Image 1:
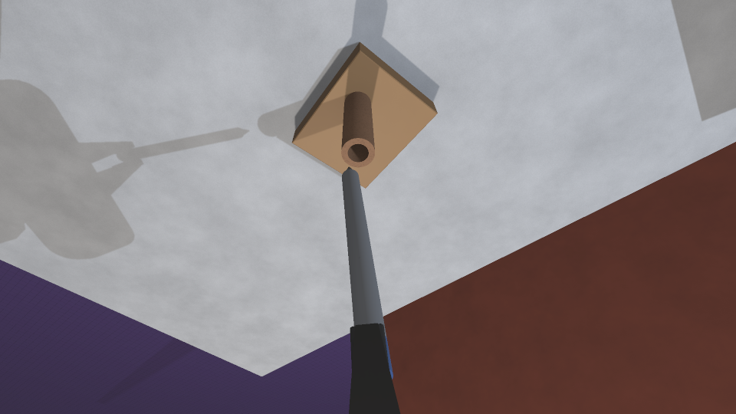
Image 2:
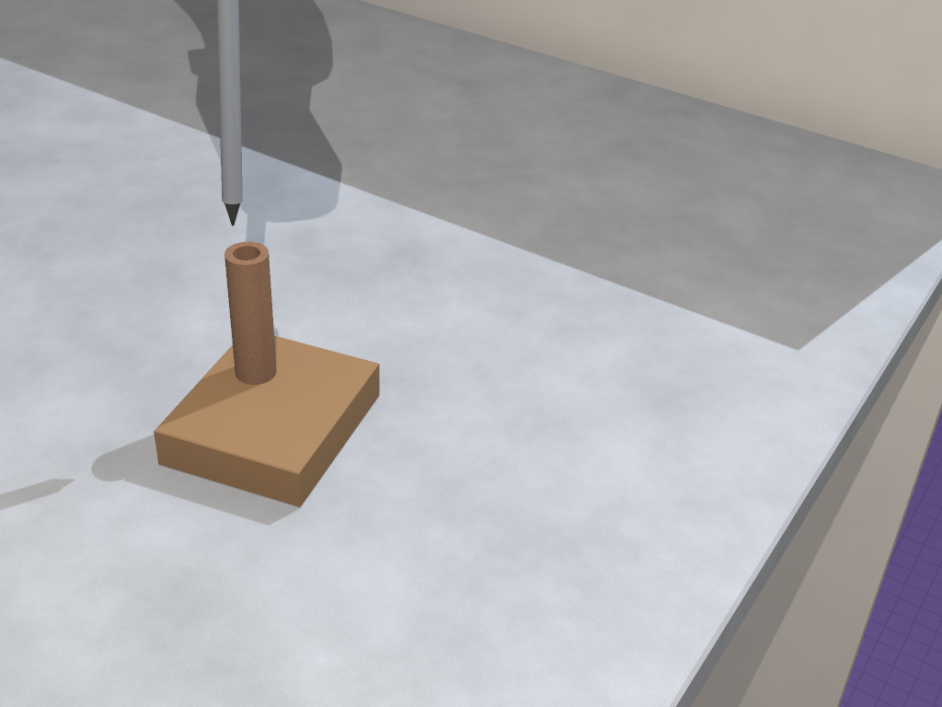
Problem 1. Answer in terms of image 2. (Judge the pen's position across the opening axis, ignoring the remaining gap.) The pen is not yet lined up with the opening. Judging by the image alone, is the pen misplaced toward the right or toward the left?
Toward the left
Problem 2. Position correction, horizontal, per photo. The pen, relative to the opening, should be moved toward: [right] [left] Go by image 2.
Right
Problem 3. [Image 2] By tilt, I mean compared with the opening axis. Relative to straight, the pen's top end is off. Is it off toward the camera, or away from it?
away
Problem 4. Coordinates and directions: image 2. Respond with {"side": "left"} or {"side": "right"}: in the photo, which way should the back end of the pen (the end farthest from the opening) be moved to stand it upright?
{"side": "left"}
